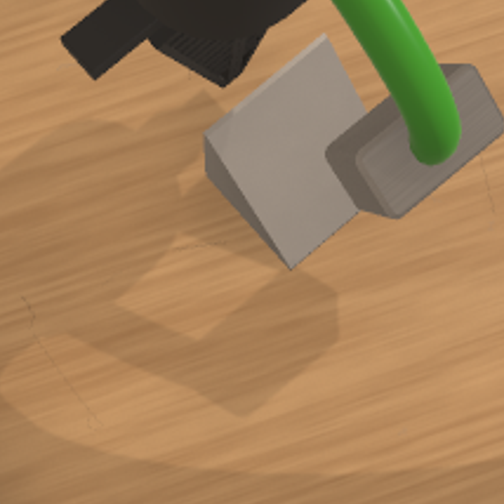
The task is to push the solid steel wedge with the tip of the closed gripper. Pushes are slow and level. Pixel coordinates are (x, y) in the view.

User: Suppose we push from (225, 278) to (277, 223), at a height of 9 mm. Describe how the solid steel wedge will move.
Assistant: It slides, and turns counterclockwise by about 10° (seen from above).
